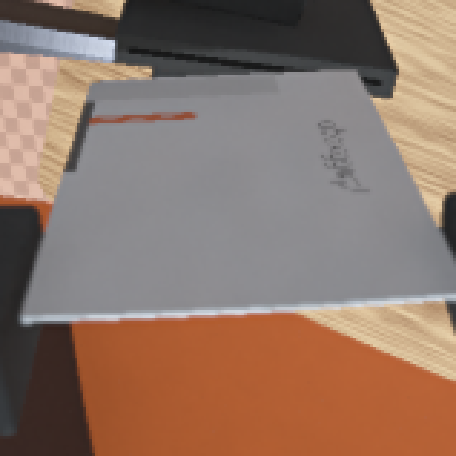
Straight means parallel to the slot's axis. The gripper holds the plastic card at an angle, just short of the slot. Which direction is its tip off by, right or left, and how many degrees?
Left, 2.2 degrees

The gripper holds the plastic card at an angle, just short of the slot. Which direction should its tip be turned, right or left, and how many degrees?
Right, 2.2 degrees

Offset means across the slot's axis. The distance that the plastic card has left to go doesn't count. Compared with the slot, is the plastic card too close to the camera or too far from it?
Too close

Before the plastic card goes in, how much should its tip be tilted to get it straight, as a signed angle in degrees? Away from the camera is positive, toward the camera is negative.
-6.2°

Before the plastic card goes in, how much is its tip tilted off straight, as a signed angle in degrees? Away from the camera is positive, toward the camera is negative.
+6.2°

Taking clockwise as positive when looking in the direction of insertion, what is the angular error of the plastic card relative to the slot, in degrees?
-10.0°

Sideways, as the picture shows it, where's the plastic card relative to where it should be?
Too far left
